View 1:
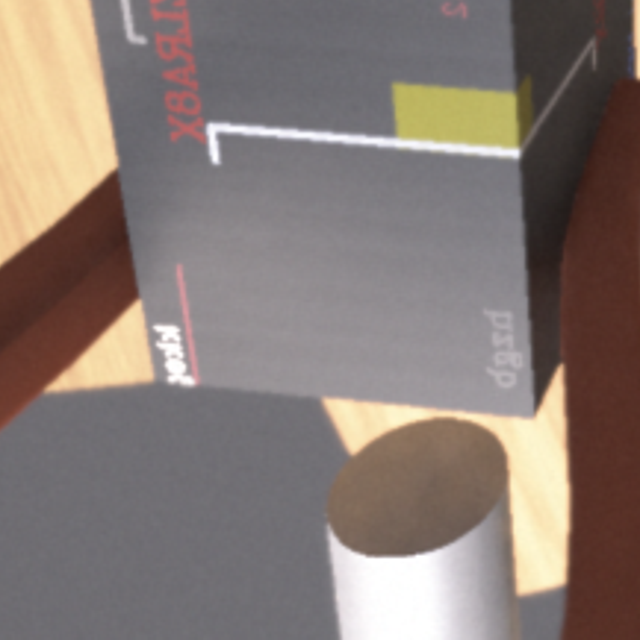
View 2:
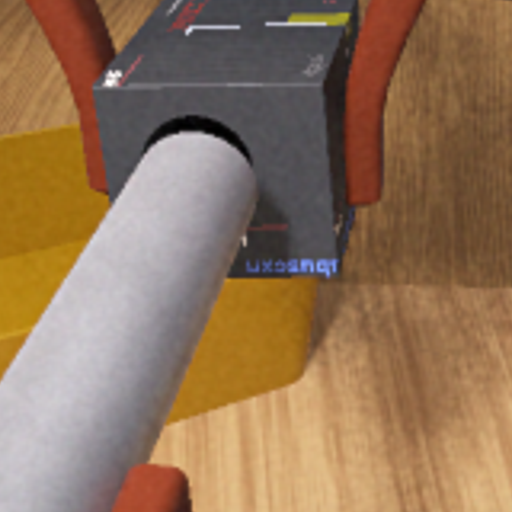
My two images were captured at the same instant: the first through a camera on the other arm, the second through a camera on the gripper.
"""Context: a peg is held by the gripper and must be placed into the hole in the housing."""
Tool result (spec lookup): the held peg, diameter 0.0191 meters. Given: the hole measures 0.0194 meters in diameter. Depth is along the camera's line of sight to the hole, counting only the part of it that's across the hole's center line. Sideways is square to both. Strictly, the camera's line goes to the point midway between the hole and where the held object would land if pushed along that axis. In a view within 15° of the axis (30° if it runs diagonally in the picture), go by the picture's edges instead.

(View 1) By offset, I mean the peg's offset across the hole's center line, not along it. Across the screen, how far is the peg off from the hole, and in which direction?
1.8 mm to the right

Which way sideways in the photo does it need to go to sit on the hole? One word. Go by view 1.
left

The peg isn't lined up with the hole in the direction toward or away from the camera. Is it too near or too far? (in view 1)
Too near

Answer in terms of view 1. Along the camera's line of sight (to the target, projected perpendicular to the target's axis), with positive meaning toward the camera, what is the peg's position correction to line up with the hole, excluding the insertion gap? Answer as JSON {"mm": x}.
{"mm": -7.5}
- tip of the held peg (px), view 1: (419, 483)
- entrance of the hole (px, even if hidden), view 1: (383, 295)
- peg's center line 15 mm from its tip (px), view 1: (429, 586)
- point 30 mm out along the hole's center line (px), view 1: (404, 506)
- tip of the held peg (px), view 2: (197, 188)
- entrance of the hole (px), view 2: (197, 167)
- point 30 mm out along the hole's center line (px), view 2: (152, 251)
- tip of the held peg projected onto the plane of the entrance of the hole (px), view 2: (224, 136)
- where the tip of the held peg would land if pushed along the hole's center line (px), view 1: (405, 336)
